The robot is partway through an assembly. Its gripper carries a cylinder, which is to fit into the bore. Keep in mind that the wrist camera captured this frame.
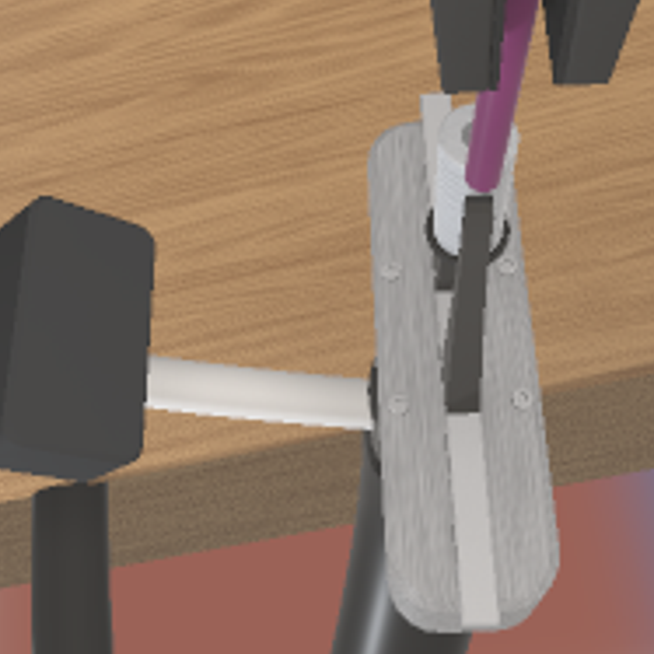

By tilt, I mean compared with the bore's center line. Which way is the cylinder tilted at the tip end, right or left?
Left
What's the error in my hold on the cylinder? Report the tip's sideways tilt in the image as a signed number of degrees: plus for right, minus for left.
-2°
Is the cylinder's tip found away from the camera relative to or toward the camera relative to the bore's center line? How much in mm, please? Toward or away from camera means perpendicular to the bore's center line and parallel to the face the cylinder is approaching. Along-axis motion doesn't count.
Toward, 11.9 mm
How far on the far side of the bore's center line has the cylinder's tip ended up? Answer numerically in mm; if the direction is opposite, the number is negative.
-11.9
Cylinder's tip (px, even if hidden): x=482, y=178
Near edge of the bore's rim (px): x=476, y=150
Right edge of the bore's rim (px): x=496, y=137
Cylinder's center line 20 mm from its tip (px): x=495, y=108
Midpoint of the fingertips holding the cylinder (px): x=517, y=23
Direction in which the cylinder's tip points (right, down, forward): [0.03, 0.49, 0.87]
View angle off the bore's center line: 32°
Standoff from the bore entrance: 6.4 mm
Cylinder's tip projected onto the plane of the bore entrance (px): x=479, y=198
